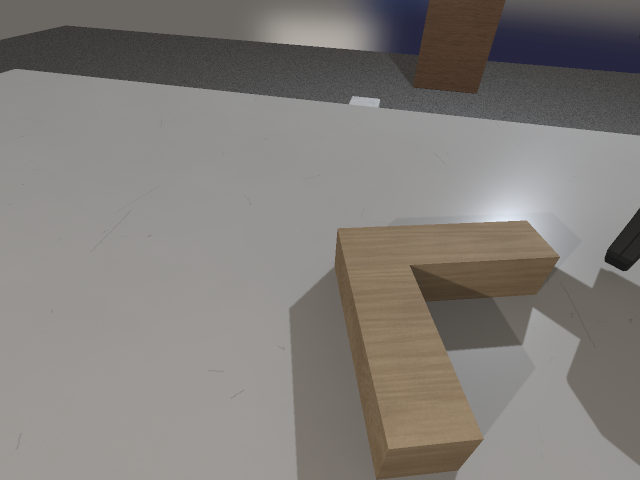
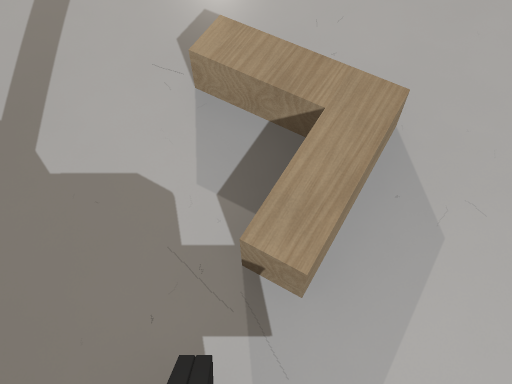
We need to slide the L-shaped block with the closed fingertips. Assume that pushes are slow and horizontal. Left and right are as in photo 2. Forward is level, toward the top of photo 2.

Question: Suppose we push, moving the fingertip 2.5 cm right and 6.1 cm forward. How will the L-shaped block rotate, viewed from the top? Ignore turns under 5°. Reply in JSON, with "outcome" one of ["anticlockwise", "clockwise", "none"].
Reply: {"outcome": "none"}
